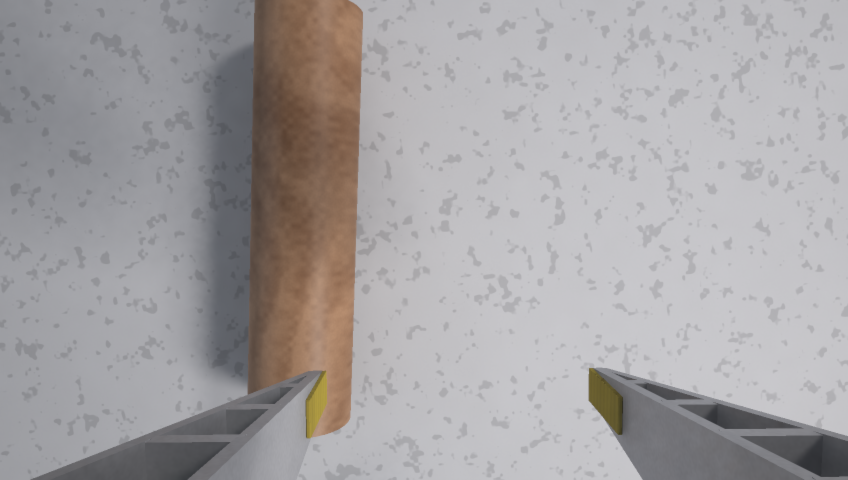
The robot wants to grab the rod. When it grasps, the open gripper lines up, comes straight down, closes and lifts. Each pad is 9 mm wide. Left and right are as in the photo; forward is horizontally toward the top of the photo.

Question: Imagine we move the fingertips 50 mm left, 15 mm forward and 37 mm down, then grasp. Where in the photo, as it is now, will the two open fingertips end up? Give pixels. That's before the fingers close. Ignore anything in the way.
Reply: [200, 305] and [409, 303]

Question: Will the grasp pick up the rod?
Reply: No.
